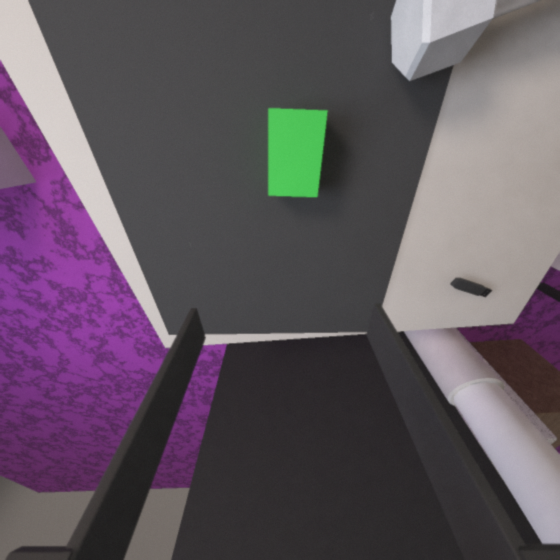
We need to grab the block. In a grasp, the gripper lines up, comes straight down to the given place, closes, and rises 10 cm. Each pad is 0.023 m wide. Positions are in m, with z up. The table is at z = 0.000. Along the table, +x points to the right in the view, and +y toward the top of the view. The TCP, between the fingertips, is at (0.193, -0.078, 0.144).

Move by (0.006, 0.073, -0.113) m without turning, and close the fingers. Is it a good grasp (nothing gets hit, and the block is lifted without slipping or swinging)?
No.
